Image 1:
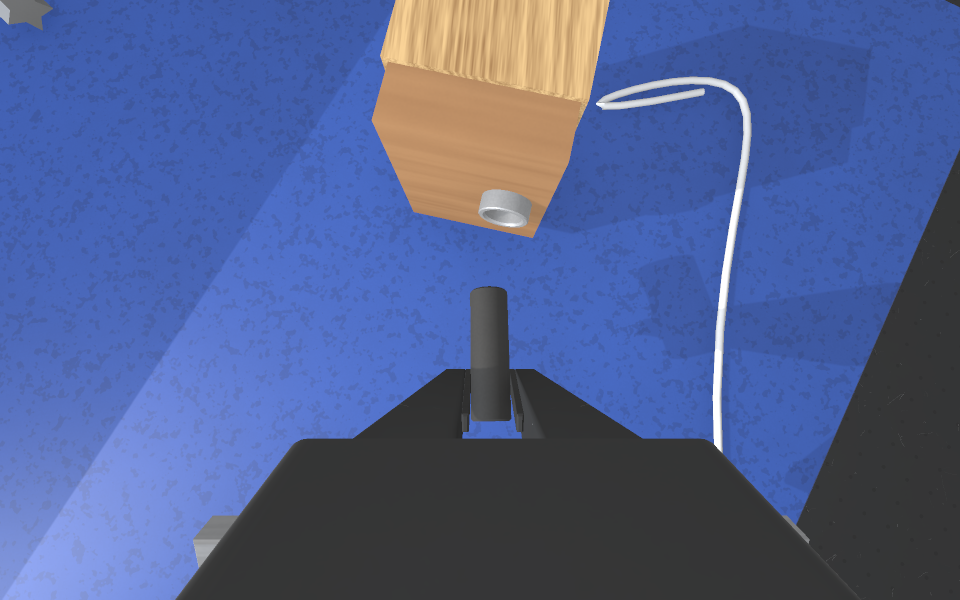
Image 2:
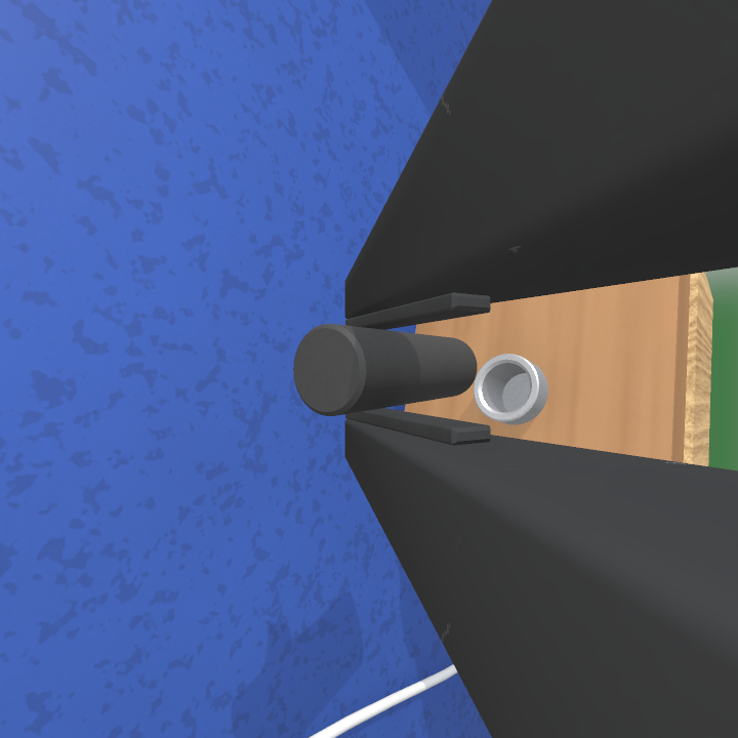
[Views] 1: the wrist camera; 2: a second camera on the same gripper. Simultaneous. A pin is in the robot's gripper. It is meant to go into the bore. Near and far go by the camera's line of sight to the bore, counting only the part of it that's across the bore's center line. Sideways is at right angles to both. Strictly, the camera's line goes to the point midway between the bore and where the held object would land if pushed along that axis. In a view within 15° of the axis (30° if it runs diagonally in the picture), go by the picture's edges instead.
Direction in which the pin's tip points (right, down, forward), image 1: [-0.01, -0.96, 0.28]

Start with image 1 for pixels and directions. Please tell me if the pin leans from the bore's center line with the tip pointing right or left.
Left

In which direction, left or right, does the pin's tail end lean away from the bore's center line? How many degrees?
Right, 13 deg
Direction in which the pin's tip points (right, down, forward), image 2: [0.55, -0.01, 0.84]
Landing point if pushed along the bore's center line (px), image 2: (502, 389)
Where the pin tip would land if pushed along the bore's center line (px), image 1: (504, 219)
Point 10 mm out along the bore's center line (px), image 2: (486, 379)
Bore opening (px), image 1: (502, 218)
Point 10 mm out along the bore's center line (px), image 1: (496, 245)
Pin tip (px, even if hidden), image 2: (449, 367)
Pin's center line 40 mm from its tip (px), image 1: (491, 410)

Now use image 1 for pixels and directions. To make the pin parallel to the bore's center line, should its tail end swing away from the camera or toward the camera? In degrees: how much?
Away, 9 deg

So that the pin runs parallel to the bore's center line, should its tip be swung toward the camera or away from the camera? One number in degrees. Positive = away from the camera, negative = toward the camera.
-9
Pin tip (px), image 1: (488, 291)
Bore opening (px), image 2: (503, 386)

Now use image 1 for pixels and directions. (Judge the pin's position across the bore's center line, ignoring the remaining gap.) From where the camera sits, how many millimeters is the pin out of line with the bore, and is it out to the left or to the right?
0.7 mm, to the right

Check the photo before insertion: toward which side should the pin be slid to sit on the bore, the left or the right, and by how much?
The left, 0.7 mm

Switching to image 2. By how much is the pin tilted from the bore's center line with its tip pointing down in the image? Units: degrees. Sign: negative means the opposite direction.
-9

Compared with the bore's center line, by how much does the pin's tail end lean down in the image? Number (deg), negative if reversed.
+9
